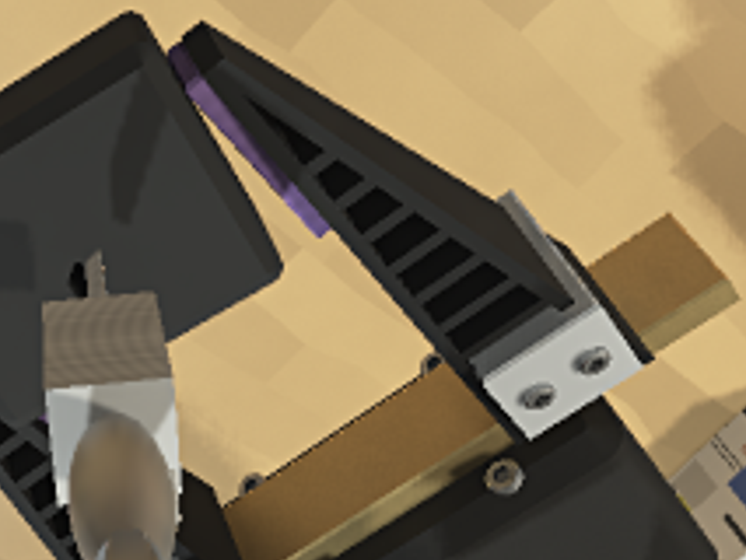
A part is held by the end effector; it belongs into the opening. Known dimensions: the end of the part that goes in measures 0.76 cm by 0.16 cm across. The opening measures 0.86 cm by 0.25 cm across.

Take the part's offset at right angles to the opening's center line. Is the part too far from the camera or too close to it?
Too close to the camera, by 3.6 mm.
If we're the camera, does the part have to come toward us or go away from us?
away from us
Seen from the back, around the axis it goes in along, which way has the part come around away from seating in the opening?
Clockwise
